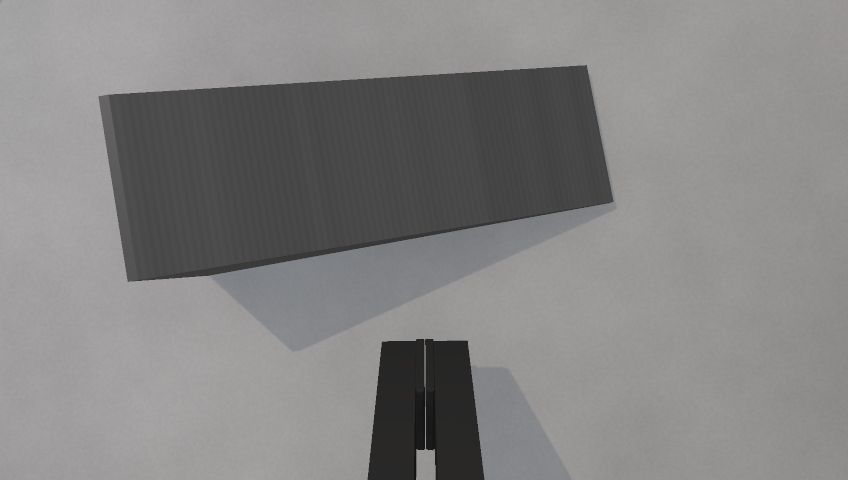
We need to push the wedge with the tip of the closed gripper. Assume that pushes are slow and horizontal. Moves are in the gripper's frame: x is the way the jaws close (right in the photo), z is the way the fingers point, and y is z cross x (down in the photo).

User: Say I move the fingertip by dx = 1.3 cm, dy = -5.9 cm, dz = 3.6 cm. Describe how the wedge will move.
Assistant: It slides, and turns counterclockwise by about 40° (seen from above).

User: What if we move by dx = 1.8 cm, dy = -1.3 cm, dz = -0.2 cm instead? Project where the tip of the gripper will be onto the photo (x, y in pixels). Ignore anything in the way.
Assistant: (504, 328)
